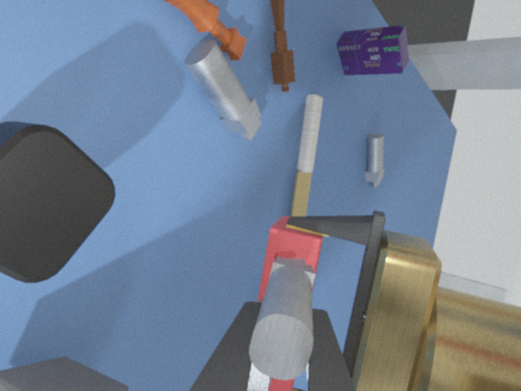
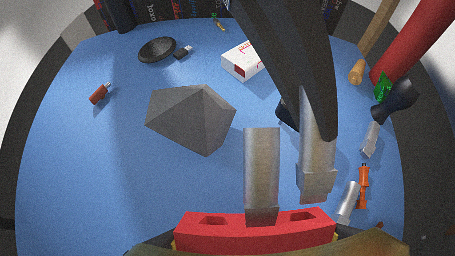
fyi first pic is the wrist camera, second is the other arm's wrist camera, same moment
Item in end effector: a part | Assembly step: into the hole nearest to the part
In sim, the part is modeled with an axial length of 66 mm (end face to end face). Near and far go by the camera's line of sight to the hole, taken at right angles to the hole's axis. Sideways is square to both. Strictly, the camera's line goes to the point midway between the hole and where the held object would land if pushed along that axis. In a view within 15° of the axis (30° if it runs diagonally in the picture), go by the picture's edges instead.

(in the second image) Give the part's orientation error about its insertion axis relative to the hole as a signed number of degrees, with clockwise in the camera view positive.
4°

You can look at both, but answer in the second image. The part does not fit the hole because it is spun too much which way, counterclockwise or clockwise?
clockwise

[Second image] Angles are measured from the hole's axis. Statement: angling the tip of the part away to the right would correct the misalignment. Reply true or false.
true

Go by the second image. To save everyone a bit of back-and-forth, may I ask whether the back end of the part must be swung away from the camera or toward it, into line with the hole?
Away

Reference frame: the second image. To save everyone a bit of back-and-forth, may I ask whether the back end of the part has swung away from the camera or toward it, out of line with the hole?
Toward

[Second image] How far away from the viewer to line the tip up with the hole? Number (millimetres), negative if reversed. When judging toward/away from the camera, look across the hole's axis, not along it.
4.1
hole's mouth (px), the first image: (283, 265)
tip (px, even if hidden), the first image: (290, 272)
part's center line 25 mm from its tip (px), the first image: (288, 293)
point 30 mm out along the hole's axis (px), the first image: (272, 285)
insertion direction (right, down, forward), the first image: [0.23, -0.10, 0.97]
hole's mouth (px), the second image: (301, 216)
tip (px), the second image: (310, 199)
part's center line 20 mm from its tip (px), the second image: (315, 168)
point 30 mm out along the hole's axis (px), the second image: (306, 173)
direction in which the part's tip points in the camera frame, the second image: [0.03, 1.00, 0.09]
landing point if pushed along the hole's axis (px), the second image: (307, 219)
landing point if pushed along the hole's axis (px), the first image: (295, 263)

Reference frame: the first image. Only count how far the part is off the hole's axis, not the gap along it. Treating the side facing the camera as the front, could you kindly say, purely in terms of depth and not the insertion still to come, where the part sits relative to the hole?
In front of it
